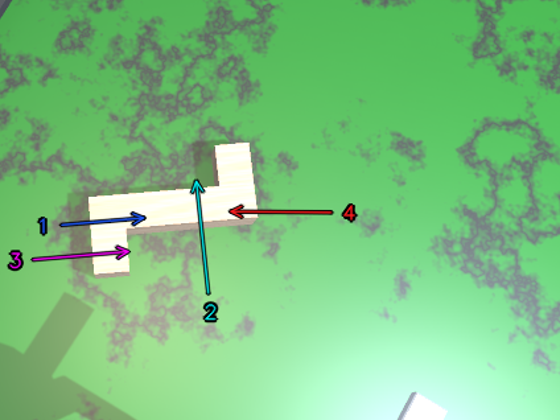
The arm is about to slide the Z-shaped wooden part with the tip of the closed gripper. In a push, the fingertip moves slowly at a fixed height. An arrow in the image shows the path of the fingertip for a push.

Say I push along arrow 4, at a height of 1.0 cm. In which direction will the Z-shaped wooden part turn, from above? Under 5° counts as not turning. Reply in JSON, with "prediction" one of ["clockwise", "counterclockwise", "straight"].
{"prediction": "straight"}
